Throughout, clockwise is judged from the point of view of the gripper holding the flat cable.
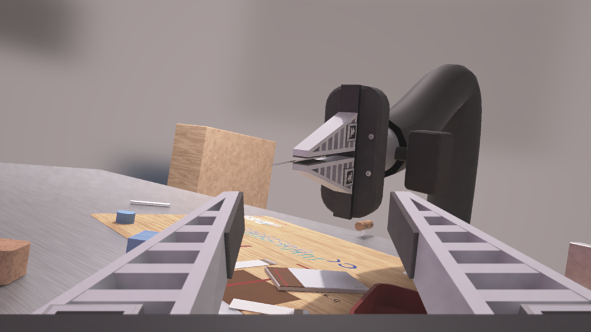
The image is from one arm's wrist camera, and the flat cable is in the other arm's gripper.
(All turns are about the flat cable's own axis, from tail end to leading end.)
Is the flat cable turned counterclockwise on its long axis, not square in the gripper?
No
